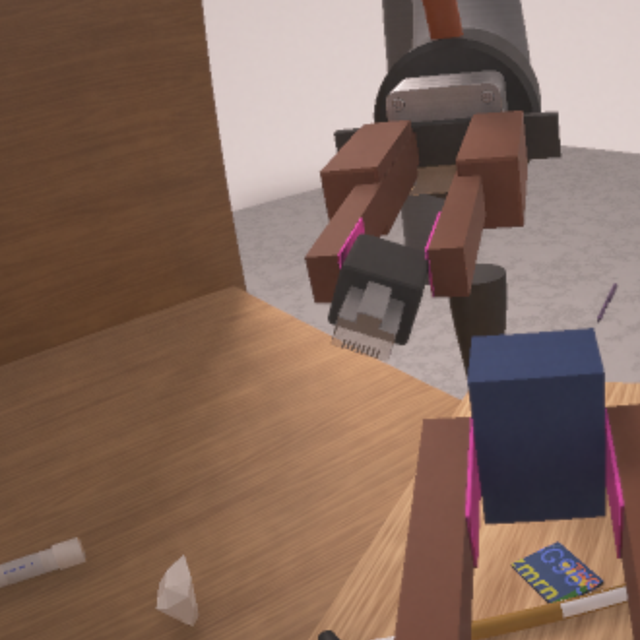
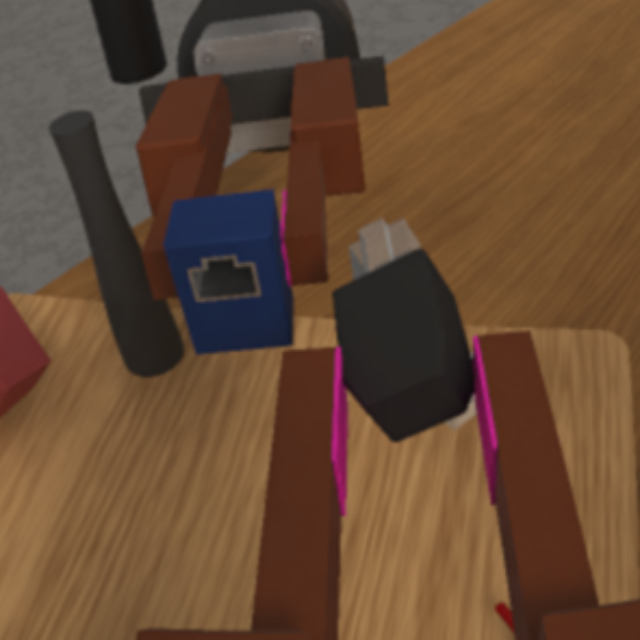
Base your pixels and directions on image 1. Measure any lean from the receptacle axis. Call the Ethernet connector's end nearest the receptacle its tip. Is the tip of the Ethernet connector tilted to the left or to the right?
The tip is tilted to the right.
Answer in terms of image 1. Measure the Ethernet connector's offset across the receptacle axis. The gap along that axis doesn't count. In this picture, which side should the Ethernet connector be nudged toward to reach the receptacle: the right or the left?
It should be nudged toward the right.
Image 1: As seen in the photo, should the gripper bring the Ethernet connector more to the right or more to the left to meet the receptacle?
It should bring it more to the right.
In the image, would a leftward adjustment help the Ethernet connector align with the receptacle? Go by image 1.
No
